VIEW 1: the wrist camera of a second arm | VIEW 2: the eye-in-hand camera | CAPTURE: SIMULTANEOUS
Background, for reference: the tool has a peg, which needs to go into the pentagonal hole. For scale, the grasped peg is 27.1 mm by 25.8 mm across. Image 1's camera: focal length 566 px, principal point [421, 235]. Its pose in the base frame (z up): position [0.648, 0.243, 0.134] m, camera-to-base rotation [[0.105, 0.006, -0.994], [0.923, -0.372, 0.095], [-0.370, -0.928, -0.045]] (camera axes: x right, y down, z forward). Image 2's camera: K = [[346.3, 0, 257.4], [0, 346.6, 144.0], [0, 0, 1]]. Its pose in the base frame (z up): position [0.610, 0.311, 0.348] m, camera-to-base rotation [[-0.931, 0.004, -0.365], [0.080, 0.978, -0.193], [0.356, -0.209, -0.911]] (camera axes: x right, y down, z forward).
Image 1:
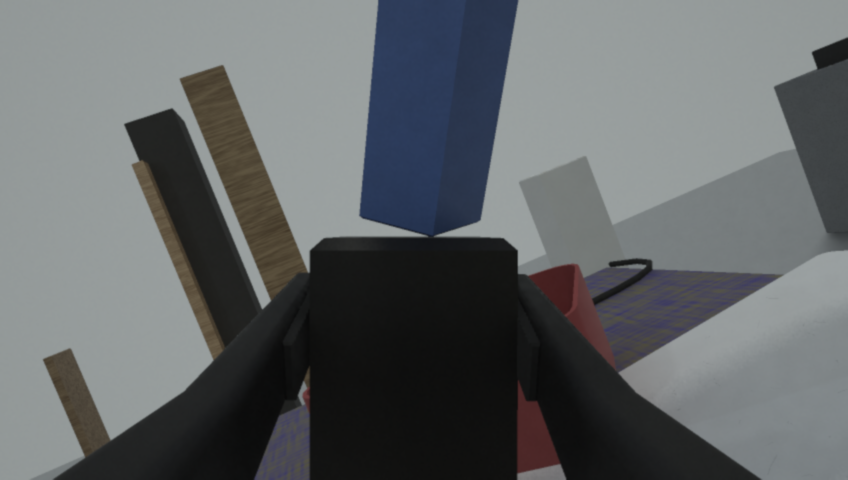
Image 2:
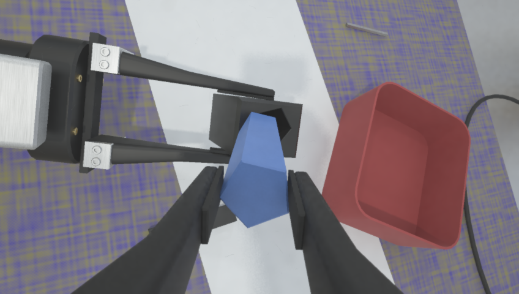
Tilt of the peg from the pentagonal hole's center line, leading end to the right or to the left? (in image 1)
Left
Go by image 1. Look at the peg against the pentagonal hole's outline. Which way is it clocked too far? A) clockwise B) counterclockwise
A
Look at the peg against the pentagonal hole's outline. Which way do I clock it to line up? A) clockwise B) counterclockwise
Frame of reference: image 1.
B
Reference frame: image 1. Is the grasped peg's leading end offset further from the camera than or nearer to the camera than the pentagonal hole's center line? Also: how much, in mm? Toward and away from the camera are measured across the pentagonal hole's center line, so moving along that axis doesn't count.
12 mm nearer
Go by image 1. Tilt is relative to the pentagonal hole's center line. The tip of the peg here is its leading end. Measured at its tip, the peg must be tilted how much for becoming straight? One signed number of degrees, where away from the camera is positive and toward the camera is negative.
-21.2°
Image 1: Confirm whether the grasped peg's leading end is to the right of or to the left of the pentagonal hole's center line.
Right
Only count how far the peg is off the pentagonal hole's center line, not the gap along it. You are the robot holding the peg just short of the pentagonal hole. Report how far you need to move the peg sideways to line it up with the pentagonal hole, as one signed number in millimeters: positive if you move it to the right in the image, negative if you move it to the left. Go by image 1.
-3 mm
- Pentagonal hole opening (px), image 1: [403, 236]
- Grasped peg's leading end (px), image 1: [416, 214]
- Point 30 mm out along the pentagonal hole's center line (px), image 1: [403, 114]
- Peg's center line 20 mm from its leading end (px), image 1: [428, 124]
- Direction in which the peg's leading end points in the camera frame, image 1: [-0.12, 0.92, 0.36]
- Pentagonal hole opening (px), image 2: [273, 127]
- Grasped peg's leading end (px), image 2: [259, 130]
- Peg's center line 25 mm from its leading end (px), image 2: [259, 138]
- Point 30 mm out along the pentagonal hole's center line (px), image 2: [292, 132]
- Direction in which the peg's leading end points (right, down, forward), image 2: [0.01, -0.24, 0.97]
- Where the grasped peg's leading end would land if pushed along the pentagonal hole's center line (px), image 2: [256, 129]
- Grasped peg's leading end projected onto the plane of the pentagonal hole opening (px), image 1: [416, 237]
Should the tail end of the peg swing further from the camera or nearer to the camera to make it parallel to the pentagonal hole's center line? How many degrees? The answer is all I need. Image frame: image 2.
19.6° further
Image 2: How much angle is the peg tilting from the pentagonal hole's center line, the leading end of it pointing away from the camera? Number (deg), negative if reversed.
+19.6
